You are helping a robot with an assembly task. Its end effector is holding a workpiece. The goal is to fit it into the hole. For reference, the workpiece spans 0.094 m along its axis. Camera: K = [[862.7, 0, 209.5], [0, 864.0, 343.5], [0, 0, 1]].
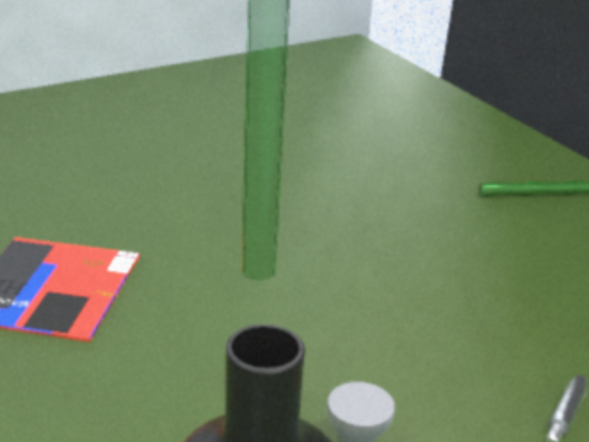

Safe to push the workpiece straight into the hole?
Yes. It's lined up and straight, so slide it straight in.
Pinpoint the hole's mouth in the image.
(265, 346)
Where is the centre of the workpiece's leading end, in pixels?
(258, 270)
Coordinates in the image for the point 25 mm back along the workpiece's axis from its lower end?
(262, 180)
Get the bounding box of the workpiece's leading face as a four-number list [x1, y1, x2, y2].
[241, 261, 276, 280]
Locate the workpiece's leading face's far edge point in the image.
(259, 261)
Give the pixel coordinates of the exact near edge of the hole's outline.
(264, 368)
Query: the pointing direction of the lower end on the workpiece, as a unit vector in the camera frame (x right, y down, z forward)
[0.00, 0.79, 0.61]
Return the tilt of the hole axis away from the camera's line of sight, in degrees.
52.1
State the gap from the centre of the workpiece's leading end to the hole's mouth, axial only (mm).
25.3
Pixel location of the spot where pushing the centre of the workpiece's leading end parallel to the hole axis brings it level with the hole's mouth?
(255, 349)
